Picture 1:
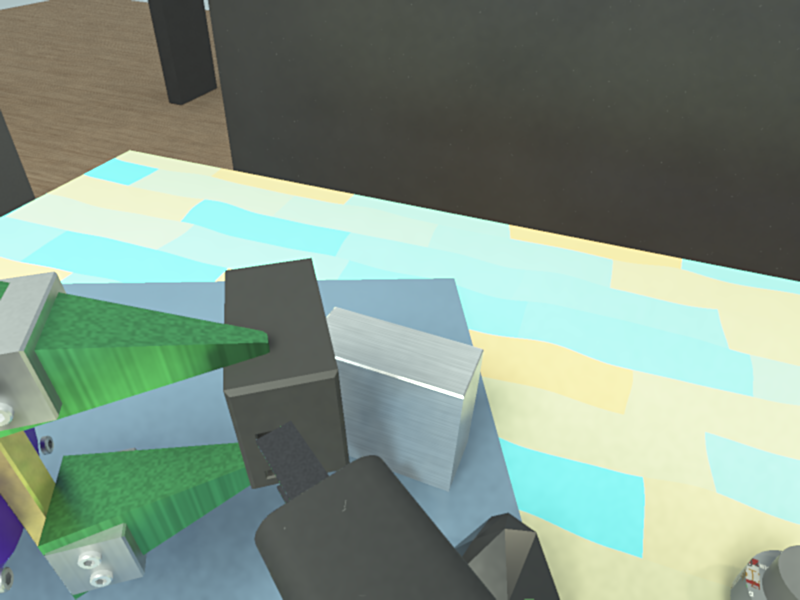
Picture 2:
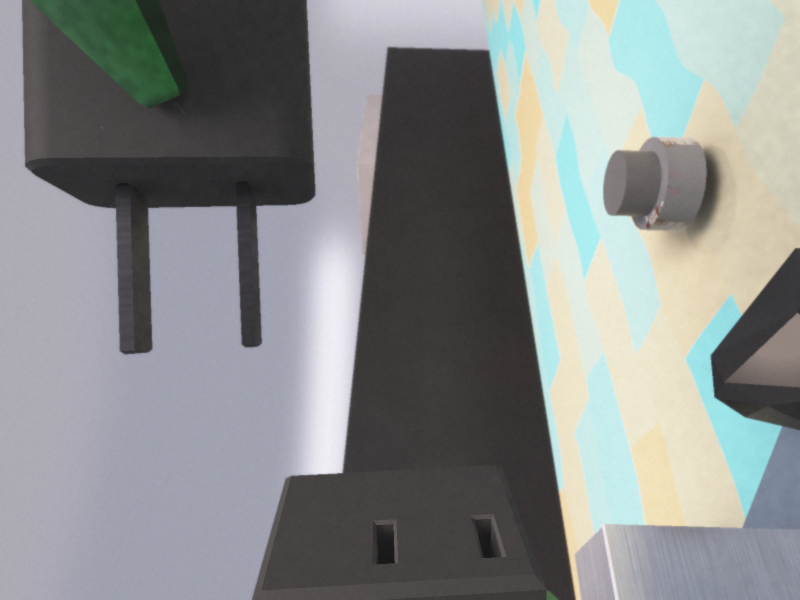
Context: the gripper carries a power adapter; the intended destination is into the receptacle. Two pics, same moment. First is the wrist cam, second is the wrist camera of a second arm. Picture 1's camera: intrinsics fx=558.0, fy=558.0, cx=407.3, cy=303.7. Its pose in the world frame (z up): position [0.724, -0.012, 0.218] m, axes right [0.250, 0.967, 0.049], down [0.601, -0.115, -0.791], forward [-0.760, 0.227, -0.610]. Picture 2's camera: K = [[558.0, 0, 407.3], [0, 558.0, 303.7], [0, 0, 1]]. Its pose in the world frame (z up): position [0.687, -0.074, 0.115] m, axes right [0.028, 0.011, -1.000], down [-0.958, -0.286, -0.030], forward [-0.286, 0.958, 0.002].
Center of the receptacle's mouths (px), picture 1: (277, 454)
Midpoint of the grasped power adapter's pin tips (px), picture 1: (283, 455)
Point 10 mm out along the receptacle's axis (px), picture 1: (281, 489)
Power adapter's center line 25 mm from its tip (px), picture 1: (357, 572)
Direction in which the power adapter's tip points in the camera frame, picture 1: [-0.56, -0.46, 0.69]
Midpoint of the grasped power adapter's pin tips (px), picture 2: (195, 350)
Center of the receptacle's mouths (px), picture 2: (436, 537)
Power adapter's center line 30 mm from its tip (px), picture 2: (186, 95)
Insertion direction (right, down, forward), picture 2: [0.03, 0.96, 0.29]
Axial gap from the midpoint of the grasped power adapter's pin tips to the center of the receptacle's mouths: 25 mm
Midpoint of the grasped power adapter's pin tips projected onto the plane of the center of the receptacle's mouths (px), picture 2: (222, 531)
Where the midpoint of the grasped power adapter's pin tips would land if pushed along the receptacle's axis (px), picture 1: (274, 362)
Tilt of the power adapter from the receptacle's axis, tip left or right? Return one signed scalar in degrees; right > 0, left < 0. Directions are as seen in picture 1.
-19
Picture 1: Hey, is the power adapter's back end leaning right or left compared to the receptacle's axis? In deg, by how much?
Right, 19 degrees
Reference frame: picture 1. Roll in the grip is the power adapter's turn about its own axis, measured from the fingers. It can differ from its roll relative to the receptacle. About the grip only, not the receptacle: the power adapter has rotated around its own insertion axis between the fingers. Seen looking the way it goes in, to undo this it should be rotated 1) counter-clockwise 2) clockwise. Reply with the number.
2
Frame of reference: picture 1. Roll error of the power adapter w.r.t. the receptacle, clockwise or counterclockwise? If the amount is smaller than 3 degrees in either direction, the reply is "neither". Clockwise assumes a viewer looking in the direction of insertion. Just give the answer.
Counterclockwise
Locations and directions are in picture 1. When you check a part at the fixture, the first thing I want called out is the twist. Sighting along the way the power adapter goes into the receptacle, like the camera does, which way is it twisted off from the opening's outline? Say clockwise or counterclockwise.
counterclockwise
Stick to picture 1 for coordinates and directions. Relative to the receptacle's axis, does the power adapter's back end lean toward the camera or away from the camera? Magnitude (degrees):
Toward, 2 degrees
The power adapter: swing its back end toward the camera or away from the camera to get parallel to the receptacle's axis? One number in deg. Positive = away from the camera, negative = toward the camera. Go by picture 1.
2
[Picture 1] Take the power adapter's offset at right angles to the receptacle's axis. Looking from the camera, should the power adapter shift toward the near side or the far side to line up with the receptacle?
Far side
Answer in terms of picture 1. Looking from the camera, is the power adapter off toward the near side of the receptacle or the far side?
Near side
